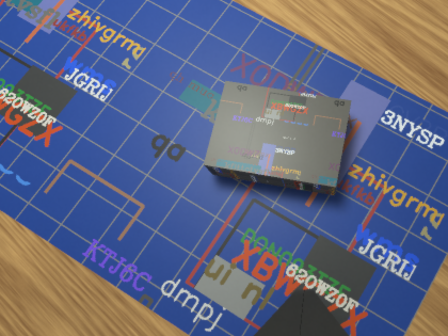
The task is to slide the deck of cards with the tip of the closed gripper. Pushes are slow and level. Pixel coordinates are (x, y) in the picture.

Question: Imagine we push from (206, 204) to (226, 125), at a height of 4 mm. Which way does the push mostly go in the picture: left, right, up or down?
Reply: up

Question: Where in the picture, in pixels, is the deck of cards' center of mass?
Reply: (280, 138)

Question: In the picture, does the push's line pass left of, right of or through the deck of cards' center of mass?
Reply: Left of it

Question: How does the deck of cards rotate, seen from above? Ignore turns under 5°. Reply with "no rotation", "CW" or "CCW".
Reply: CW
